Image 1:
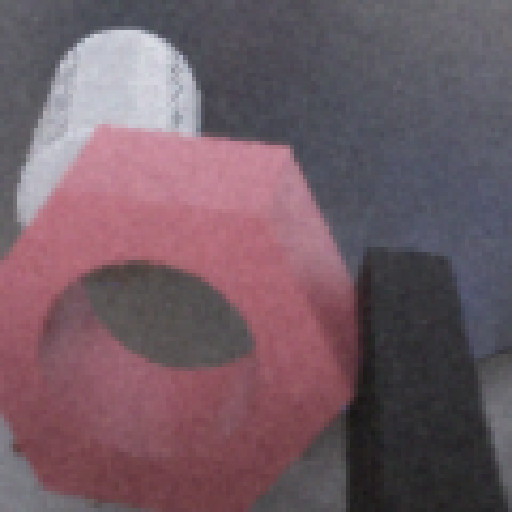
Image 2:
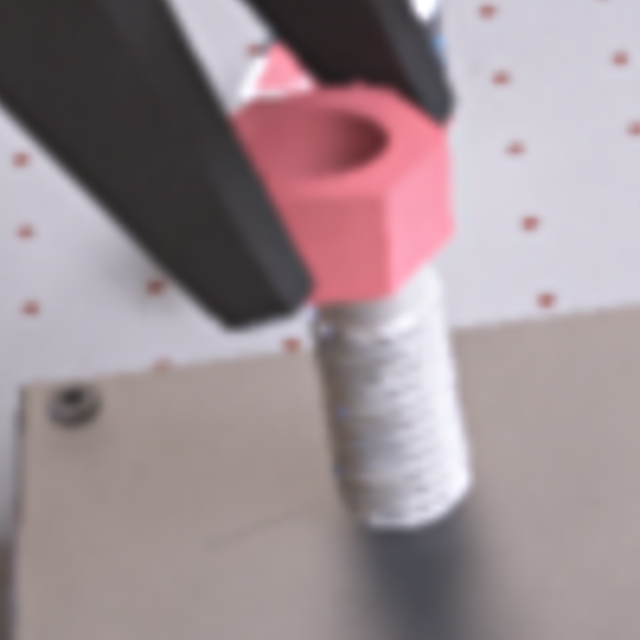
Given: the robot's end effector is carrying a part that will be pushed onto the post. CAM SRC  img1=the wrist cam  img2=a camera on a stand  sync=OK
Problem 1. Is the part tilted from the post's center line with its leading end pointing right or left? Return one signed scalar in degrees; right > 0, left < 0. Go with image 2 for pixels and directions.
-5.3

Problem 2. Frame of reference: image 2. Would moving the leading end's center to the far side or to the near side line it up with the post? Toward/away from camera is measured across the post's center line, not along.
Far side

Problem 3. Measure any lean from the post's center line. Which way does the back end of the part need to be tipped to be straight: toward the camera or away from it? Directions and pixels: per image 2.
The back end needs to be tipped toward the camera.

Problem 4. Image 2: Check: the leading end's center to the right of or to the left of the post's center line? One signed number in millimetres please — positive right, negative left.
-3.3

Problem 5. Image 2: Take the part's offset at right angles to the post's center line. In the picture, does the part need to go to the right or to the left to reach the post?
It needs to go to the right.

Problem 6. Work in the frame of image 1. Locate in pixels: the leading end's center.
(181, 281)

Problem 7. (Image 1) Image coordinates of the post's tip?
(104, 210)

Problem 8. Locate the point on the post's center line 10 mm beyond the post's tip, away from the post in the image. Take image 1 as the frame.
(92, 279)

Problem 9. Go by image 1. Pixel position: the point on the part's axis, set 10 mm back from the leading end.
(148, 361)

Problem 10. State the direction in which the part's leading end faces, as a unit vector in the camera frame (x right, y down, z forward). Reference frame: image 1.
[0.24, -0.42, 0.87]

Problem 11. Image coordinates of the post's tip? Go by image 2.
(370, 290)

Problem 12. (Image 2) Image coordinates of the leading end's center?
(325, 247)

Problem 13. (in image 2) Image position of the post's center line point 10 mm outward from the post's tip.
(356, 200)

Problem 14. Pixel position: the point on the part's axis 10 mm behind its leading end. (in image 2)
(318, 145)

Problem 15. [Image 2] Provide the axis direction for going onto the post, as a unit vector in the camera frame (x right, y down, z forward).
[0.10, 0.85, 0.52]

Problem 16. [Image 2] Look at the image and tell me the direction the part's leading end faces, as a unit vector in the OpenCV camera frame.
[0.03, 0.92, 0.39]

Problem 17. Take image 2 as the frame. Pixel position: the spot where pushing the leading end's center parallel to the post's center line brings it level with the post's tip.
(338, 327)

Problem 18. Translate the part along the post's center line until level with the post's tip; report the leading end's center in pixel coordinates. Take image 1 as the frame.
(185, 221)
